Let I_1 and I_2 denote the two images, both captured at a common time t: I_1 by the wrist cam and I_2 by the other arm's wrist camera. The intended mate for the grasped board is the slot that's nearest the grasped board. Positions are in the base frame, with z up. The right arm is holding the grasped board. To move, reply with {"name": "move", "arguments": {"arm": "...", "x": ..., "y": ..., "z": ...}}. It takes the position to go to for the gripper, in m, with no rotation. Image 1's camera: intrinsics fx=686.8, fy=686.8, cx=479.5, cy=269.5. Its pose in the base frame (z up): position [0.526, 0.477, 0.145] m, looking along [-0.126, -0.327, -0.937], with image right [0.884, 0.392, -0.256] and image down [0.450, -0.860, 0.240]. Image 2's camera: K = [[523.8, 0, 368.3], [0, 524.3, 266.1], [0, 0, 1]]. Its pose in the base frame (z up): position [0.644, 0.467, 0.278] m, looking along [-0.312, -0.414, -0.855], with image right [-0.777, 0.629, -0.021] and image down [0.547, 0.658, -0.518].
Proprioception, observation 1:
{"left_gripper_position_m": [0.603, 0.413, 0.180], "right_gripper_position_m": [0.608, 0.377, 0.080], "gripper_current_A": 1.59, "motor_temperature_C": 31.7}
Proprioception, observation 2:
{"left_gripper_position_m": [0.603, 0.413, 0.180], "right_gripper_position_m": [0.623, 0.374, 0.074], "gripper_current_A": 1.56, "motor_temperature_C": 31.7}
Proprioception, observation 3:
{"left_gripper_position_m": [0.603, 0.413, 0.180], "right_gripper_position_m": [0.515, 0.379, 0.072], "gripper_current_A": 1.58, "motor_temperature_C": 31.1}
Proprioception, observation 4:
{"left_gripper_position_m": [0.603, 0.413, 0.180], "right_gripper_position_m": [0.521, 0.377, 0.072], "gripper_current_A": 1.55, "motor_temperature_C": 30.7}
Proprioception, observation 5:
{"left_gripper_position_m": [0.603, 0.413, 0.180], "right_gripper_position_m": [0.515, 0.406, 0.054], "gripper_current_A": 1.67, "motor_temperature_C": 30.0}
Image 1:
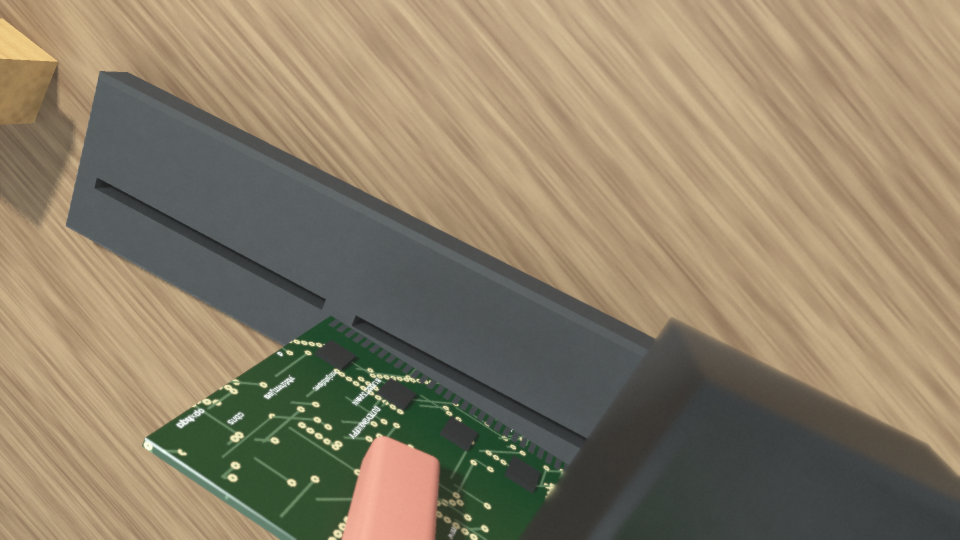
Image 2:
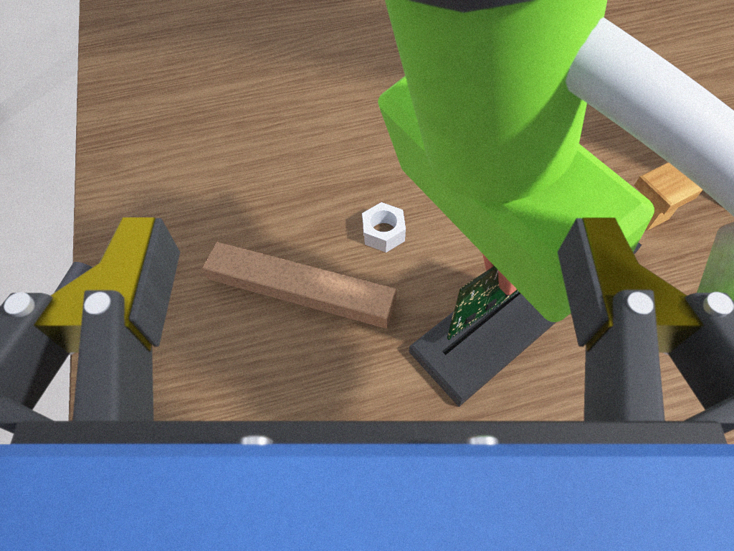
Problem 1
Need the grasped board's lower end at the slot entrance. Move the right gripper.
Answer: {"name": "move", "arguments": {"arm": "right", "x": 0.518, "y": 0.406, "z": 0.045}}
